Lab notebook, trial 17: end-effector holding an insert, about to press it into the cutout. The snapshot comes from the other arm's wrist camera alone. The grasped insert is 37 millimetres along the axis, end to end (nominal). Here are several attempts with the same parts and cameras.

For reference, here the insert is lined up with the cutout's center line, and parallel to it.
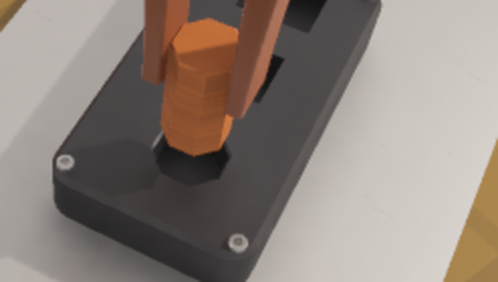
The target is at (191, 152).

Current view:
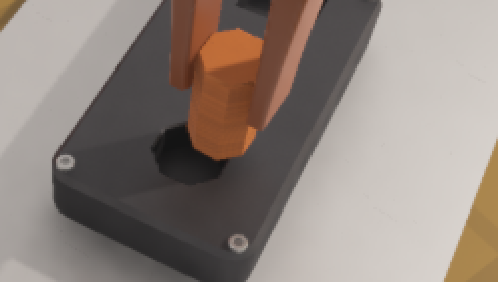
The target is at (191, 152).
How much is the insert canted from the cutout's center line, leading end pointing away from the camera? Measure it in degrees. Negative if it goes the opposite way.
3
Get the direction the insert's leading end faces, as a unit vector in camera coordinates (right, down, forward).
[0.03, 0.53, 0.85]

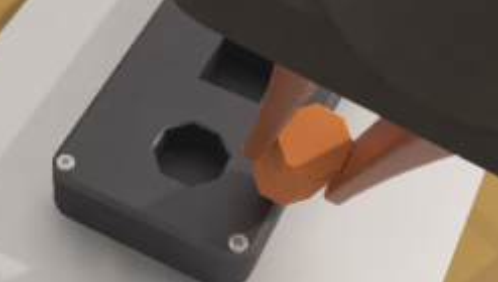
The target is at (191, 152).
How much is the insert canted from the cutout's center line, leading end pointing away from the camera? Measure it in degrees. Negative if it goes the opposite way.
21
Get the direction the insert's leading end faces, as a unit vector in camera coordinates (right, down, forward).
[0.01, 0.23, 0.97]

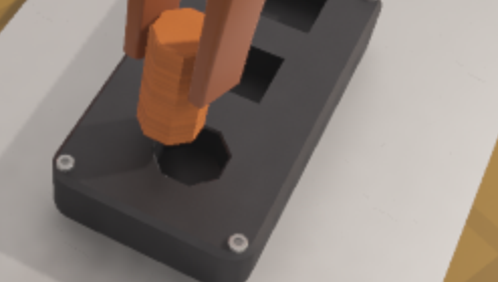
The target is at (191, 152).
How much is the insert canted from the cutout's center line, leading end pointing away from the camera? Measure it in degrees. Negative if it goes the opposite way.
-6
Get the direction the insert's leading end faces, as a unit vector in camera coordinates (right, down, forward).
[-0.05, 0.64, 0.76]

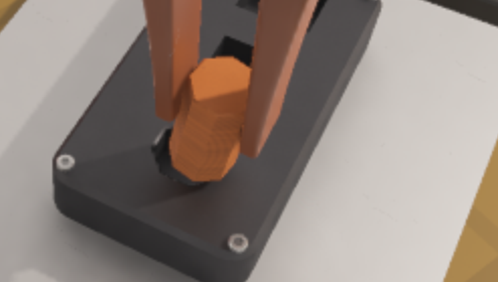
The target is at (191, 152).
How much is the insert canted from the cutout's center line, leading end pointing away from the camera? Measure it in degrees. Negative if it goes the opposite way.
4
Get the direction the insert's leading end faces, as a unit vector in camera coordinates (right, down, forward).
[-0.06, 0.49, 0.87]

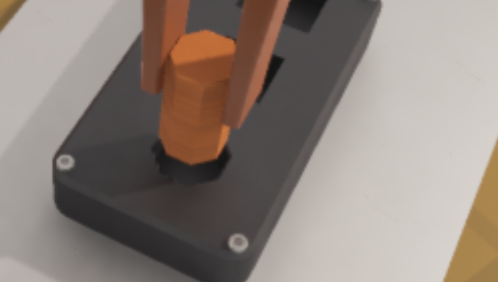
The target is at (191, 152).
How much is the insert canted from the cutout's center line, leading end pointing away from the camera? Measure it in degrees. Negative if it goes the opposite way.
0
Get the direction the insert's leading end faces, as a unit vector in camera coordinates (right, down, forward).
[0.00, 0.57, 0.82]

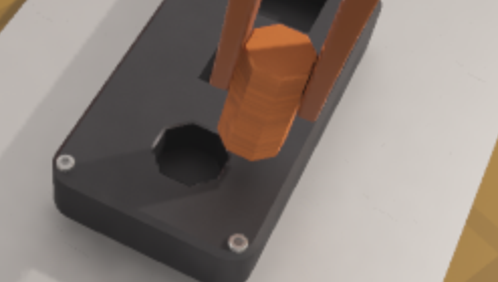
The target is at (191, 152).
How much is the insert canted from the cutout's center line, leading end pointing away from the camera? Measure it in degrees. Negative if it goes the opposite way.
-2
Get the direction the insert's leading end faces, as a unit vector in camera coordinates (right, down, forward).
[-0.07, 0.58, 0.81]

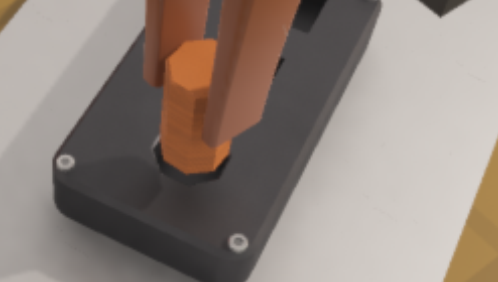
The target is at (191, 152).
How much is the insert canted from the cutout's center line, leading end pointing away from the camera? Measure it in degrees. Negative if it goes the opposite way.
1
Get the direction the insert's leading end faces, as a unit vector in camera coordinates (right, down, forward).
[0.03, 0.55, 0.83]
